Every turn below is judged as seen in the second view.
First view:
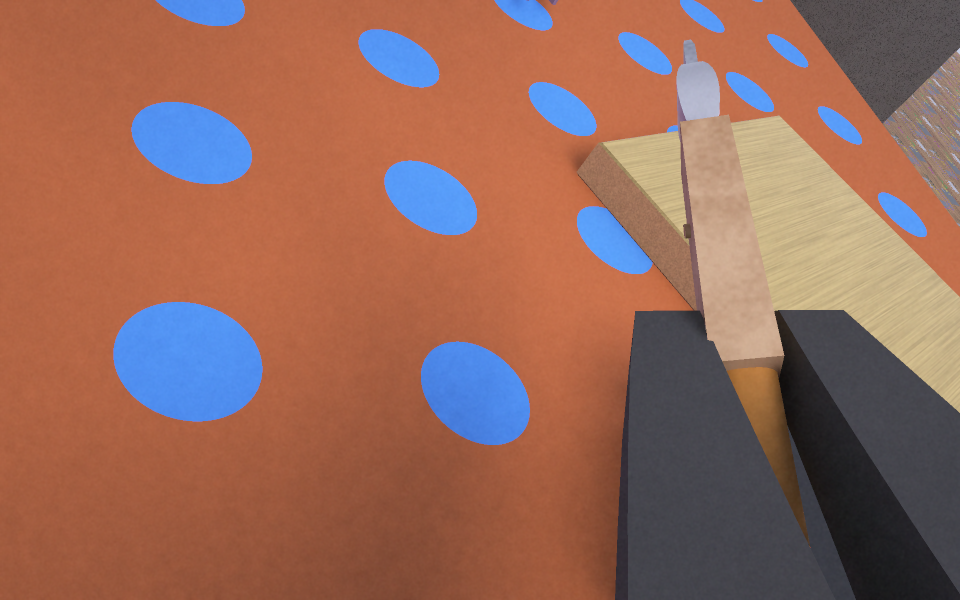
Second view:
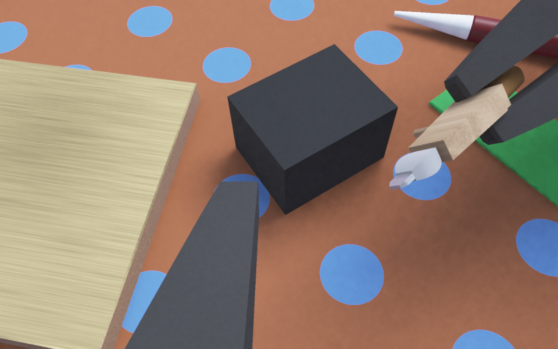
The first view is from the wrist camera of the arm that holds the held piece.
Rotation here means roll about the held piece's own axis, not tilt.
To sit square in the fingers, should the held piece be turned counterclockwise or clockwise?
counterclockwise

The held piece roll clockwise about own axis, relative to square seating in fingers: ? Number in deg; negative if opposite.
+12

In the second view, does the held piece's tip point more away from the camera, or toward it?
toward
